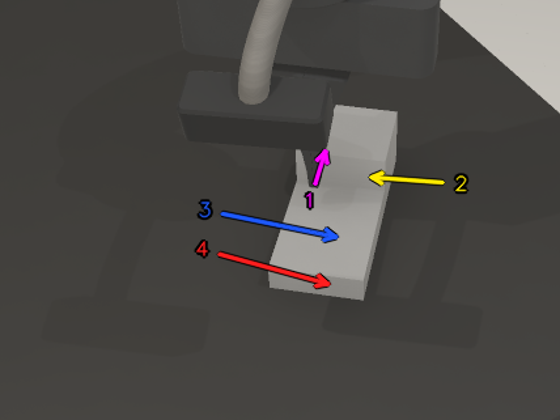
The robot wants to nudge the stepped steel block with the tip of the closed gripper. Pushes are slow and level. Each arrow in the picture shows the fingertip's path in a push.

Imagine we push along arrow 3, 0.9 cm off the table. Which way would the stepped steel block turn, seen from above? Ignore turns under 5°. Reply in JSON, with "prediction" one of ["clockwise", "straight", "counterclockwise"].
{"prediction": "counterclockwise"}
